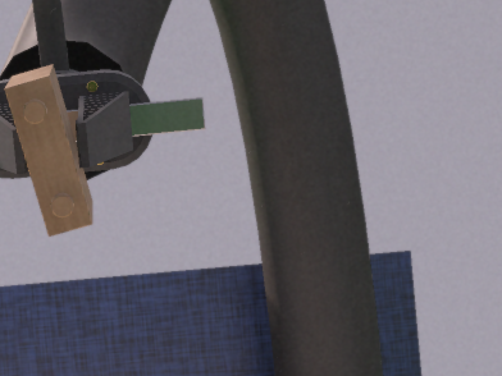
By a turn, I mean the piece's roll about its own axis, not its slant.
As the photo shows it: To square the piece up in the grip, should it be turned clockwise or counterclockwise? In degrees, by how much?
Clockwise, 11°
